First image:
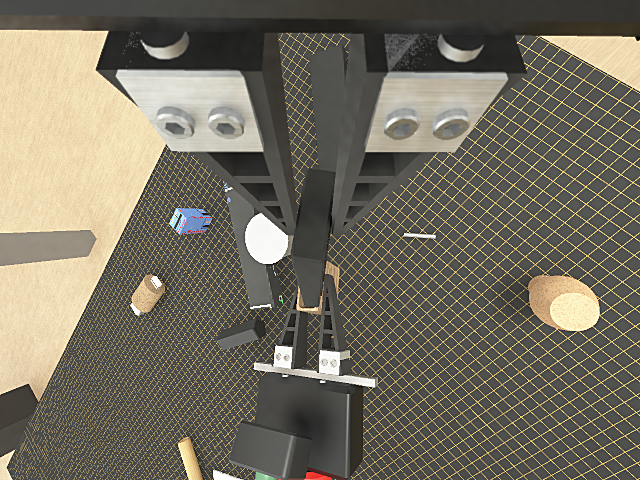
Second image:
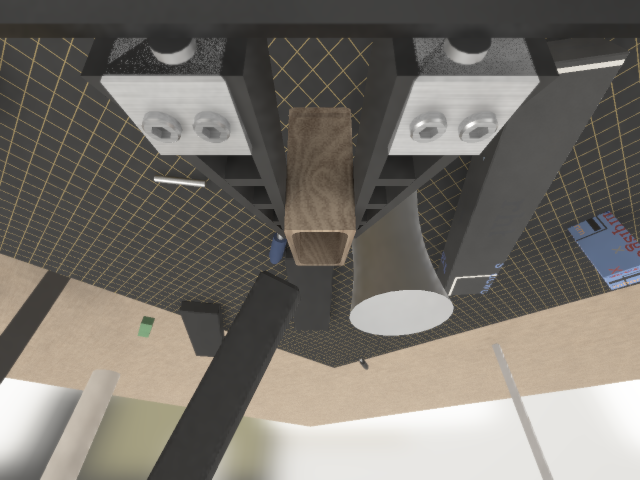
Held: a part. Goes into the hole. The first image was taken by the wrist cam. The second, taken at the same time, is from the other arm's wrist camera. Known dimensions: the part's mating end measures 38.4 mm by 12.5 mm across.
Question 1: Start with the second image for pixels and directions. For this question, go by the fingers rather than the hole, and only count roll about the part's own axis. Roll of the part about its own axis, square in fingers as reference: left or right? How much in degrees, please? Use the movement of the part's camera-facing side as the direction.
Right, 8°
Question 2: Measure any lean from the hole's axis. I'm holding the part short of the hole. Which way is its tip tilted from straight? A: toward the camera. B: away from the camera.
A
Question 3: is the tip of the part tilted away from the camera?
no
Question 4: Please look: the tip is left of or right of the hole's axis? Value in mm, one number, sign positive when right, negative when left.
-12
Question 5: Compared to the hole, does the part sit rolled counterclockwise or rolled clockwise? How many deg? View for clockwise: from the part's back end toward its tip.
Clockwise, 3°
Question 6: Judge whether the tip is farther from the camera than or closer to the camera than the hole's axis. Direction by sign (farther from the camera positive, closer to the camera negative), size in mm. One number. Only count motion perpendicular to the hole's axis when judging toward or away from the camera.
-2
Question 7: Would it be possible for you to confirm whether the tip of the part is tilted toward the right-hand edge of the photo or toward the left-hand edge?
It is tilted toward the right-hand edge.
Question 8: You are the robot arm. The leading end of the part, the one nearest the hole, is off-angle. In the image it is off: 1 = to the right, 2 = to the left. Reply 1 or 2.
1
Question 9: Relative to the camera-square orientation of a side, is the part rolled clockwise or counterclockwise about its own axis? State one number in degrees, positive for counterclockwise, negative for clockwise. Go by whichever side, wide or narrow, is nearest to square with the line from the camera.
6
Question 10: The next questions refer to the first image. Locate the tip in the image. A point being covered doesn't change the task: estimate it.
(314, 282)
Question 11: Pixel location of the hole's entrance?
(309, 283)
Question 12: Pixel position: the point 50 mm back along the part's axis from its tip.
(314, 267)
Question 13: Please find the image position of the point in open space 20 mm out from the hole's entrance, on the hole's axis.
(298, 278)
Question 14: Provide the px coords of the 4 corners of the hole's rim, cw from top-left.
(302, 259), (320, 258), (316, 308), (298, 308)
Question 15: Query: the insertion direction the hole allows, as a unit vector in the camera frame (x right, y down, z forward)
[0.42, 0.32, 0.85]
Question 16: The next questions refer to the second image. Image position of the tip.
(285, 285)
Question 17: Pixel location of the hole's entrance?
(320, 251)
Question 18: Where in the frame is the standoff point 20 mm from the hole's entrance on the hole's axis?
(320, 308)
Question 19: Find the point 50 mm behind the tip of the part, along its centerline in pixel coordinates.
(207, 436)
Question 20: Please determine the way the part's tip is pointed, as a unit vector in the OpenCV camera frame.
[0.44, -0.86, 0.25]
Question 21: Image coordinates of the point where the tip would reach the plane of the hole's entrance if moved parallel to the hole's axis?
(286, 249)
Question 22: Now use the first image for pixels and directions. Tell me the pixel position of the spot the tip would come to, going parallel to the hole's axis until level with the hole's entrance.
(321, 285)
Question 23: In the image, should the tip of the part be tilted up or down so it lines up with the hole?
up
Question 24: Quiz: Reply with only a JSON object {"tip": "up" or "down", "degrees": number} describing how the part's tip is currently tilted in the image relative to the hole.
{"tip": "down", "degrees": 10}
